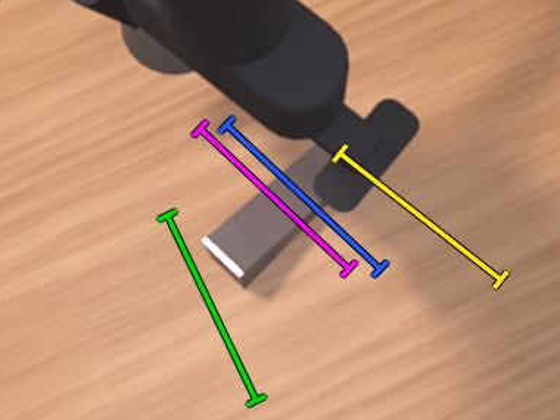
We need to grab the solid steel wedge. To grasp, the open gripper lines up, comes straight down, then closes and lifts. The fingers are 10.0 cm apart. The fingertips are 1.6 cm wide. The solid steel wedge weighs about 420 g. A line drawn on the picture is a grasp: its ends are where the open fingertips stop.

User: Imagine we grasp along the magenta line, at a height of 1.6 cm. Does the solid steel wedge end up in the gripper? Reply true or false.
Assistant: true
